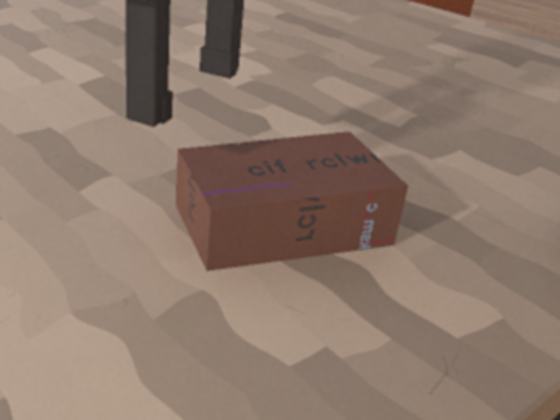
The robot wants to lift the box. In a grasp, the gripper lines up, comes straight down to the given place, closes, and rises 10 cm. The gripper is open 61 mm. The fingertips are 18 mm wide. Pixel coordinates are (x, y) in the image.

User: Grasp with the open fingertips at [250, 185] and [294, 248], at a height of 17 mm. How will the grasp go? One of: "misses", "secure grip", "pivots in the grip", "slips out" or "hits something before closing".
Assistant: hits something before closing
